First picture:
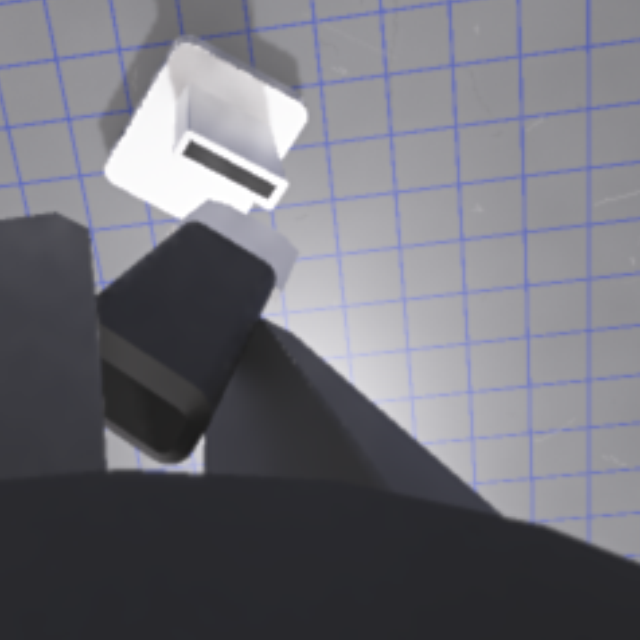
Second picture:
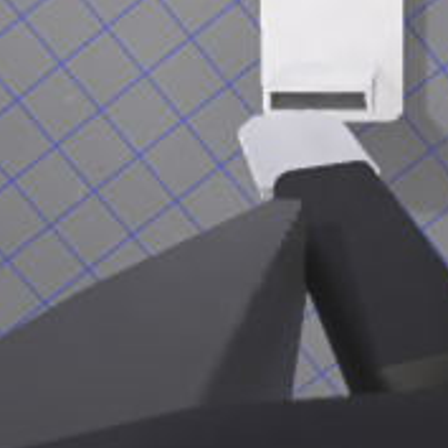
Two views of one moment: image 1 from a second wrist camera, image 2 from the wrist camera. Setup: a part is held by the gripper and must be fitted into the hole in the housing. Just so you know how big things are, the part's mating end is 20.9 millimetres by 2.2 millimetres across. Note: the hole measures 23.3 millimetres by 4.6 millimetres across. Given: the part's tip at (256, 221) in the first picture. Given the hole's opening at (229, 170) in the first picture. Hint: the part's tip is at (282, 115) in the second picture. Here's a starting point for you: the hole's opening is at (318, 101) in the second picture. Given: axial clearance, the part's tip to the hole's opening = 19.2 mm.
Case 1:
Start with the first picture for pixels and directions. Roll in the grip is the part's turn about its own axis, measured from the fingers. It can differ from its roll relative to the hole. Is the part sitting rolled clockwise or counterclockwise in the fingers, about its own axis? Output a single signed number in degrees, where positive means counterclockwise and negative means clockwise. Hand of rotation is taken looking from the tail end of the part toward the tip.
1
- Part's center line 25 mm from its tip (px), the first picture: (236, 247)
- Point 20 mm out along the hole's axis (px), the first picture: (233, 208)
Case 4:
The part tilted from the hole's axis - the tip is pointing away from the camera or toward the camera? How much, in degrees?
Away, 17°
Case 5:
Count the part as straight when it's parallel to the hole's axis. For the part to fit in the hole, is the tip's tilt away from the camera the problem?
Yes
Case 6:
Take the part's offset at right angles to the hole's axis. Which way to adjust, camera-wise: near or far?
Near.
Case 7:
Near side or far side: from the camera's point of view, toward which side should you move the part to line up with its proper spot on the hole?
Near side
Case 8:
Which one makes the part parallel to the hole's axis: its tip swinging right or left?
Left
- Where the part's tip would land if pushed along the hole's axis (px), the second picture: (293, 98)
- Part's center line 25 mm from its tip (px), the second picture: (307, 158)
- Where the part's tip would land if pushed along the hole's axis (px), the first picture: (250, 184)
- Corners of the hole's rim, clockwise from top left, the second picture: (269, 91), (366, 91), (366, 110), (270, 110)
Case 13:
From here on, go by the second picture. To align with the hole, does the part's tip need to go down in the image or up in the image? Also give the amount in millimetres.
Down, 1 mm
